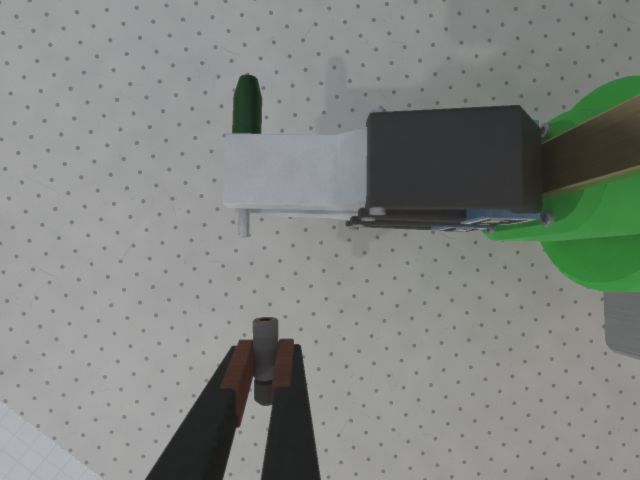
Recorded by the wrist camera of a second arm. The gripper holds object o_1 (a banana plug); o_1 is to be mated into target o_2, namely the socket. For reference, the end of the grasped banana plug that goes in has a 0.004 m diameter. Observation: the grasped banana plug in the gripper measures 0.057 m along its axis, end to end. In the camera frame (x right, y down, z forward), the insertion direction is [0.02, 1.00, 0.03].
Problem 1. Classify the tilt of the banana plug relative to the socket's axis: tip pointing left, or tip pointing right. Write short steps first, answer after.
Tip at (243, 237)
50 mm back along its center line: (247, 99)
If it were straight, that would be at (240, 93)
The difference has a component of 7.5 px right
At about 2.88 px/mm, that's 7.5 / 2.88 = 2.6 mm
Its tail end leans asin(2.6 / 50) = 3° that way, so its tip points left
Answer: Left
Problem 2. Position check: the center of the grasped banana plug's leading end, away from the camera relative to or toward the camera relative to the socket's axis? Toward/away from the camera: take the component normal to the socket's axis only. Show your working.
Tip at (243, 237), socket at (265, 319)
Gap along the axis ≈ 27.6 mm
Pushed straight in, it lands at (245, 315)
Its miss has a component of 5.3 px away from the camera
Scale that way ≈ 0.71 px/mm
Offset = 5.3 / 0.71 = 7.5 mm
Answer: Away
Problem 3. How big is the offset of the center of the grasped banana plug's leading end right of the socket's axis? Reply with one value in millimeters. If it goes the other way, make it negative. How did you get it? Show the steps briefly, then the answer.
Tip at (243, 237), socket at (265, 319)
Gap along the axis ≈ 27.6 mm
Pushed straight in, it lands at (245, 315)
Its miss has a component of 20.3 px left
Scale that way ≈ 2.94 px/mm
Offset = 20.3 / 2.94 = 6.9 mm
Answer: -6.9
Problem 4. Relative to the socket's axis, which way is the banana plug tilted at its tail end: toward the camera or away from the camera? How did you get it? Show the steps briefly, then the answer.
Tip at (243, 237)
50 mm back along its center line: (247, 99)
If it were straight, that would be at (240, 93)
The difference has a component of 4.5 px away from the camera
At about 1.04 px/mm, that's 4.5 / 1.04 = 4.3 mm
Its tail end leans asin(4.3 / 50) = 5° that way, so its tip points toward the camera
Answer: Away
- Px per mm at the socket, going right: 3.0
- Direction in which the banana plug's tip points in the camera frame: [-0.02, 1.00, -0.06]
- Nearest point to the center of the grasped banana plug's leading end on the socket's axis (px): (263, 237)
